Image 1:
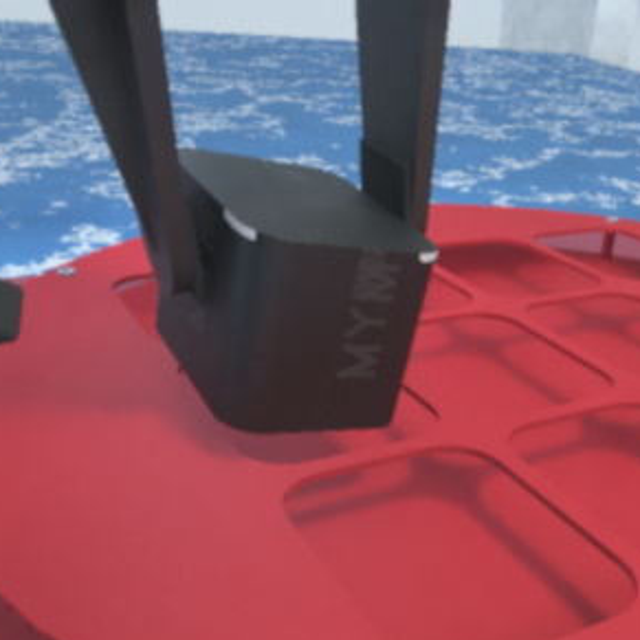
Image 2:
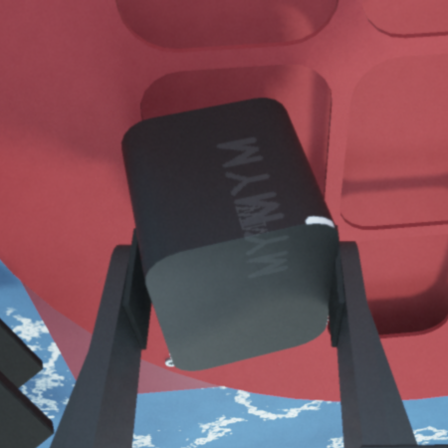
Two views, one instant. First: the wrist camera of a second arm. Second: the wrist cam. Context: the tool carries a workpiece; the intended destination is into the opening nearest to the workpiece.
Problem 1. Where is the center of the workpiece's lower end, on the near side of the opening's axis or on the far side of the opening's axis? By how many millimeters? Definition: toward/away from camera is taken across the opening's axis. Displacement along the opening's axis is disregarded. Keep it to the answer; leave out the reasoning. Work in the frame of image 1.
near side, 3.3 mm
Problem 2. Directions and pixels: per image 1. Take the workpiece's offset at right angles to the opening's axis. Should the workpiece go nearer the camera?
No
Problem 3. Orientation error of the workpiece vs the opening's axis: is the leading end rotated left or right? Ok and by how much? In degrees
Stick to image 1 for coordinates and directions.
left, 11.4°
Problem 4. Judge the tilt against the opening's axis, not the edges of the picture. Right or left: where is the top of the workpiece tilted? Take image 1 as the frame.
right
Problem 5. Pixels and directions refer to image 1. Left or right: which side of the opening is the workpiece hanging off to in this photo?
left
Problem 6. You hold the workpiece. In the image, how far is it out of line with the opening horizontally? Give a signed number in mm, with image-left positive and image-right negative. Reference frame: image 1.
+7.3 mm
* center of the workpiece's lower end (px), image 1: (272, 370)
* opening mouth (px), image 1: (304, 391)
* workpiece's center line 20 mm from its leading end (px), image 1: (286, 287)
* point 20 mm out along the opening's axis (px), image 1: (302, 311)
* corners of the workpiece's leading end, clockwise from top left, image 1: (146, 316), (305, 322), (406, 427), (226, 436)
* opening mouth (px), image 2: (241, 166)
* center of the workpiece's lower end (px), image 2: (213, 186)
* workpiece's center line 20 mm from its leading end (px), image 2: (230, 243)
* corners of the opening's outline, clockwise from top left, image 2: (131, 74), (335, 60), (322, 234), (169, 245)
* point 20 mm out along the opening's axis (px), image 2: (245, 217)
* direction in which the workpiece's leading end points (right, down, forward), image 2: [-0.26, -0.79, 0.56]
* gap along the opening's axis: 7.0 mm
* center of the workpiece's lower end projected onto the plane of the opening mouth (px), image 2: (212, 169)
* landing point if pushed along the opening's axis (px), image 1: (273, 397)
